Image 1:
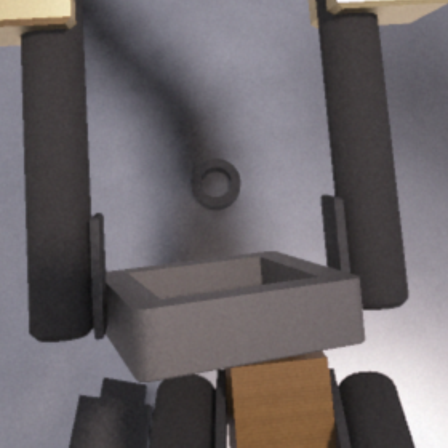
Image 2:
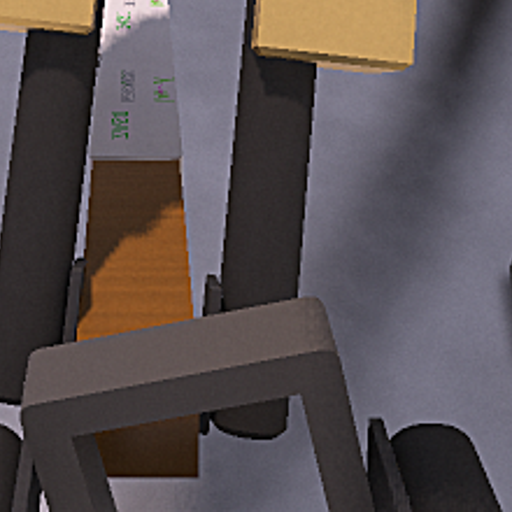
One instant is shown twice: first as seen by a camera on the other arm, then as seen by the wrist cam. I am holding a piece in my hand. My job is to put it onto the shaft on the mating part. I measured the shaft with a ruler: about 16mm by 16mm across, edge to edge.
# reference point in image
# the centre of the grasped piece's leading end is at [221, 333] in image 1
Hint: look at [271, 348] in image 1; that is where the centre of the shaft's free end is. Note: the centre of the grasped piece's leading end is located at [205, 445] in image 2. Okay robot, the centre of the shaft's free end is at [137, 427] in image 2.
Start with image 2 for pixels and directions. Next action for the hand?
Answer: Roll the piece 13° clockwise, as seen from its rear end. Shift the piece 8.5 mm left. Then slide it straight on.
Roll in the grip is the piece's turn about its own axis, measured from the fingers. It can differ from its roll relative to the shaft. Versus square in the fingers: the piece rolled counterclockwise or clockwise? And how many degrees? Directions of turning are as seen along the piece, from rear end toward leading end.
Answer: counterclockwise, 13°
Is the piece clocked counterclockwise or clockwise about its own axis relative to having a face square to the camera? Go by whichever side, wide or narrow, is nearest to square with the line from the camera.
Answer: counterclockwise
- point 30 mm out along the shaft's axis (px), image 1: [256, 173]
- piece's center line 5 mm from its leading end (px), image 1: [219, 303]
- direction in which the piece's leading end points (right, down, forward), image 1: [0.07, 0.99, -0.15]
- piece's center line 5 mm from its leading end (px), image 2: [207, 476]
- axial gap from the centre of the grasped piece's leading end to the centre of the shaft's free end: 3.5 mm
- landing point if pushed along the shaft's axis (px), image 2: [203, 424]
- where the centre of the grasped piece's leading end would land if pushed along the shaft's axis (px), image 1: [223, 354]
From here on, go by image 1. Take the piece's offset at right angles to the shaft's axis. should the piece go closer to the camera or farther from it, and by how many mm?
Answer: farther from the camera, 1.4 mm
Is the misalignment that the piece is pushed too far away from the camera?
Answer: No
